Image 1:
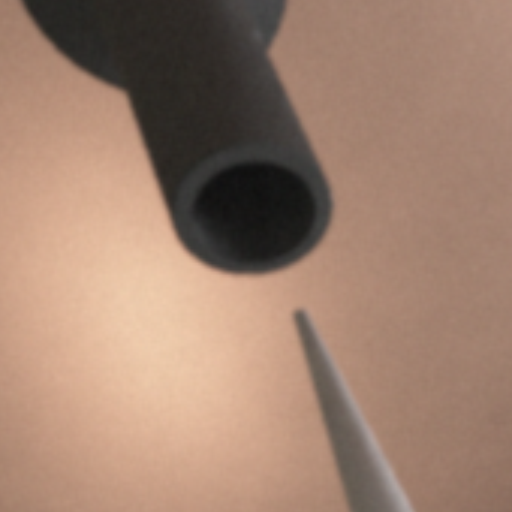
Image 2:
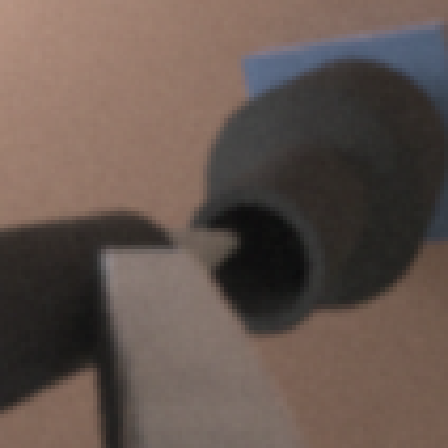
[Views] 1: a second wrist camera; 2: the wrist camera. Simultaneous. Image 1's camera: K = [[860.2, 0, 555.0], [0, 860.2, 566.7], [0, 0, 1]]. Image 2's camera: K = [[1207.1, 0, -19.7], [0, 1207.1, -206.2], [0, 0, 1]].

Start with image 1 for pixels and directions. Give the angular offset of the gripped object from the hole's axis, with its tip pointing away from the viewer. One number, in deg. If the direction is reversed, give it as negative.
-7
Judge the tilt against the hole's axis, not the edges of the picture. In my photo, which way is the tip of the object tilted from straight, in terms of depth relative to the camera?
Toward the camera
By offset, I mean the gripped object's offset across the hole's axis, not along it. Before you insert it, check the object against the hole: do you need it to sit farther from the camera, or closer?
Closer
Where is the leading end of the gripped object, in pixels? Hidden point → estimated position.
(299, 313)
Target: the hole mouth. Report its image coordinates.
(255, 215)
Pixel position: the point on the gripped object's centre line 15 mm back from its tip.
(338, 409)
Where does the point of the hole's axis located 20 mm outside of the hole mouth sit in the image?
(301, 325)
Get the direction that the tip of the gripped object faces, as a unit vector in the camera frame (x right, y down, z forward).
[-0.40, -0.88, 0.26]
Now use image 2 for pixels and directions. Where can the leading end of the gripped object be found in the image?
(228, 241)
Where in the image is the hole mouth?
(253, 260)
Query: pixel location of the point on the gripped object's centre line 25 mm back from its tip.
(182, 256)
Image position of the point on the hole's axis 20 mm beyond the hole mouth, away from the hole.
(222, 293)
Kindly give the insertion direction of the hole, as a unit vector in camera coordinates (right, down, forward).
[0.40, 0.13, 0.91]
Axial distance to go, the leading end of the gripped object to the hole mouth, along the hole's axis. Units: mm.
13 mm
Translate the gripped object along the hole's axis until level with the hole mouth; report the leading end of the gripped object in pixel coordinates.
(248, 223)
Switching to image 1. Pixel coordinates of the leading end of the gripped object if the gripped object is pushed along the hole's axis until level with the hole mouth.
(271, 243)
